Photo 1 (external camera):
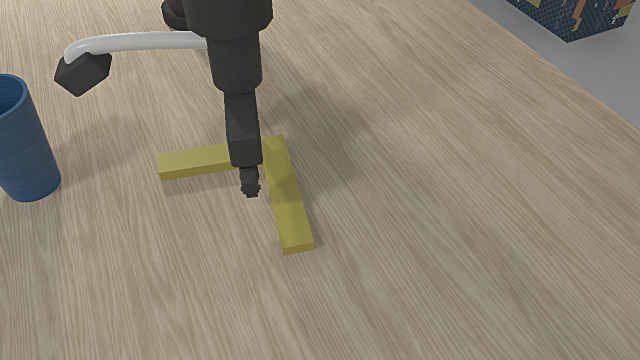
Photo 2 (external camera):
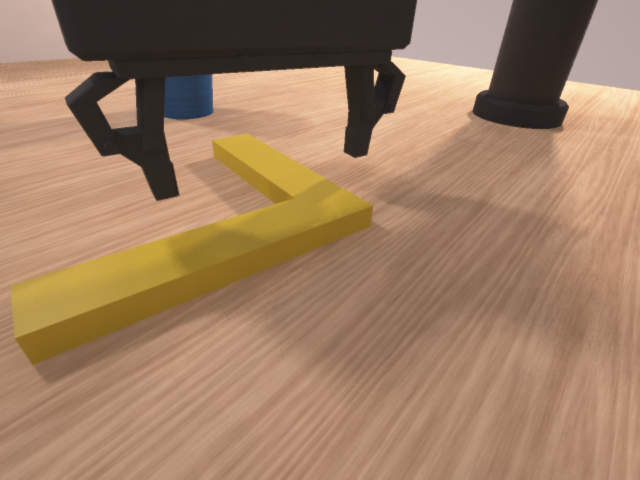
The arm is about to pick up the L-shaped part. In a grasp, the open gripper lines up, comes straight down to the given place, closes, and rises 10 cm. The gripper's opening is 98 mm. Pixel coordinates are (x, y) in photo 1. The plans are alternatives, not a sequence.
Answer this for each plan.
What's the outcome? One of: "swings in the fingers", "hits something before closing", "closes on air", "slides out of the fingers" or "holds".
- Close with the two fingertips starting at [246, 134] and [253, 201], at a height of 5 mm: holds
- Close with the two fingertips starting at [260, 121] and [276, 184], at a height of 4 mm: hits something before closing
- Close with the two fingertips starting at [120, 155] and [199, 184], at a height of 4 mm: slides out of the fingers
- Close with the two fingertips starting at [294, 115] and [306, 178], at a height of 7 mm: closes on air
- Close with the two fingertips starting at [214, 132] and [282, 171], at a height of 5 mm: hits something before closing
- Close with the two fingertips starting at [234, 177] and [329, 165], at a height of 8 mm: holds
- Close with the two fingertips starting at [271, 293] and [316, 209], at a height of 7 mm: slides out of the fingers
